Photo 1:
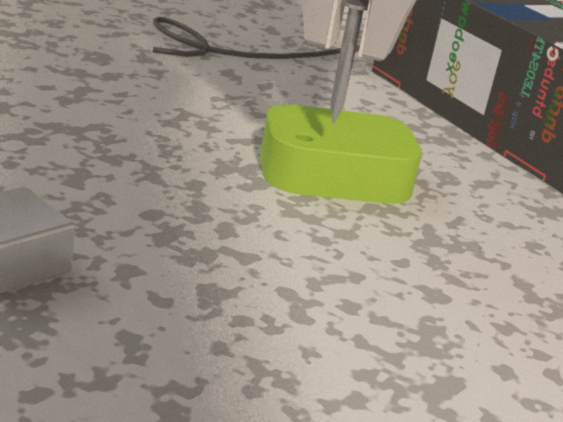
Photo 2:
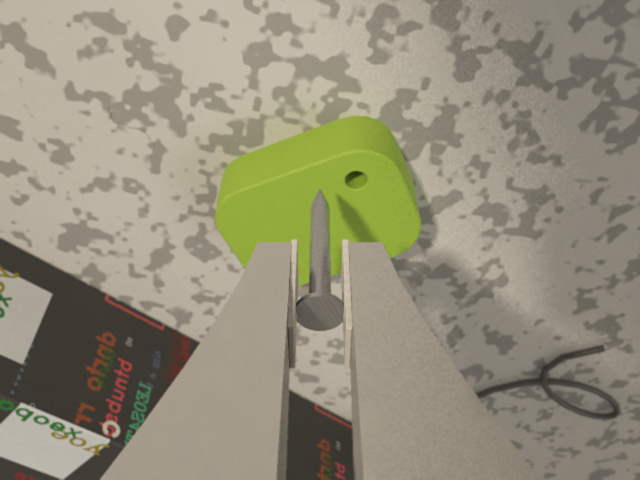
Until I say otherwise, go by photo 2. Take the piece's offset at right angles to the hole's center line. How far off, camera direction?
4 mm too close to the camera.

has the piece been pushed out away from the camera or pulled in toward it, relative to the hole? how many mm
pulled in toward the camera, 4 mm

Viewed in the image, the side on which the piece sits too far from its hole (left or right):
Left

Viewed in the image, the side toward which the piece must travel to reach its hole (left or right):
Right

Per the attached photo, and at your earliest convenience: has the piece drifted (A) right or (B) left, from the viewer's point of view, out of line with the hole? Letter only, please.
B
